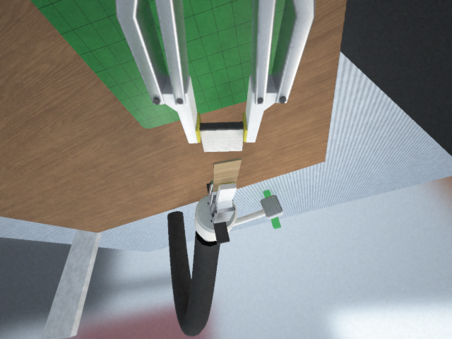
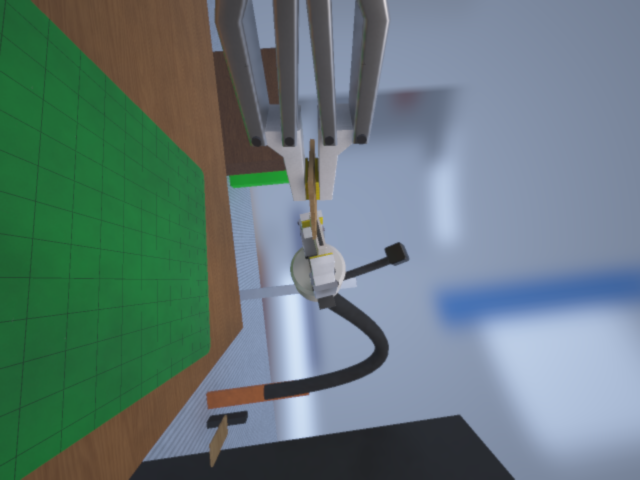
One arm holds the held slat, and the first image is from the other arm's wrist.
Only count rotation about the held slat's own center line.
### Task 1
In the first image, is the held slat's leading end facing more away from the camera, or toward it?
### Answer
toward
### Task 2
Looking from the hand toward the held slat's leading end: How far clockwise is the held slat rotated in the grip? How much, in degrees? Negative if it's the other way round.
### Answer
3
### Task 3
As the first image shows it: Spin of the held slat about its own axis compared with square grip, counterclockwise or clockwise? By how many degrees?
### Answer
counterclockwise, 3 degrees
